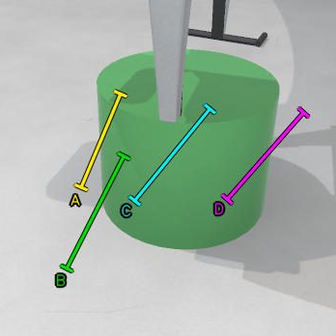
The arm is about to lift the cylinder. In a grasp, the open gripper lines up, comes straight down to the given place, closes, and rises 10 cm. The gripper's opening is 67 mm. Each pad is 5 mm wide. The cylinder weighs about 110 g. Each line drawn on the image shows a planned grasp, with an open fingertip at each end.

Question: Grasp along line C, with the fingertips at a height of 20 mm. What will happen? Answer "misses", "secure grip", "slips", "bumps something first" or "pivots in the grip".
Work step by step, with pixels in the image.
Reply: Open fingertips: [134, 200] and [209, 108]
Way in: clear.
The fingers overlap it by 26 mm from their tips.
Width at the pads: 59 mm
Once gripped, the pads press on it head-on.
Weight: about 110 g
Center of mass: [186, 140], 2 mm horizontally from the middle of where it's gripped
The pads can hold that.
Answer: secure grip
